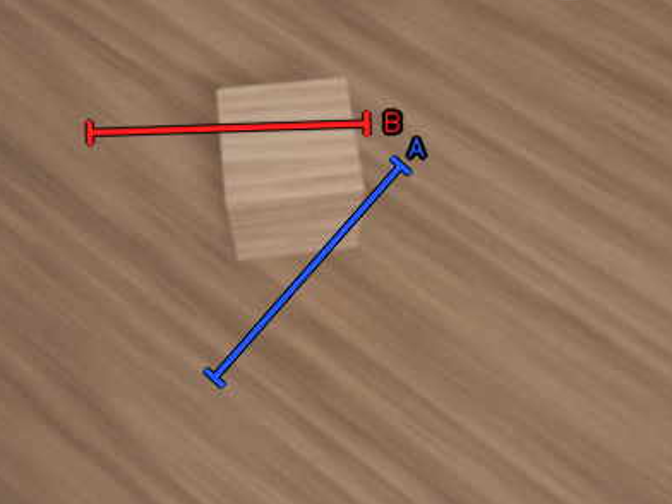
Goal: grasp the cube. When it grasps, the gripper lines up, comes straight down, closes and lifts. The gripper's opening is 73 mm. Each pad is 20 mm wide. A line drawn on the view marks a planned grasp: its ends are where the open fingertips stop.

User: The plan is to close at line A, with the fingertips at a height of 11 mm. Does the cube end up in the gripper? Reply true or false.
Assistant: false
